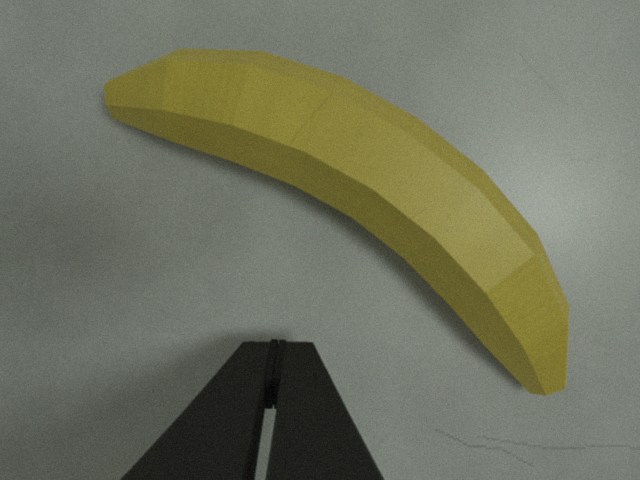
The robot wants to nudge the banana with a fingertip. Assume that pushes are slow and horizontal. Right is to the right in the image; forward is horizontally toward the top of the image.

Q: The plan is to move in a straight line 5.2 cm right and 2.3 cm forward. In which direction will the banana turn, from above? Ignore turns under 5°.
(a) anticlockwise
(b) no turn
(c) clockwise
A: a

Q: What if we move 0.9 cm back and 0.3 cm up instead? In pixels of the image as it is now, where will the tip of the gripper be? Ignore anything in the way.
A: [277, 395]
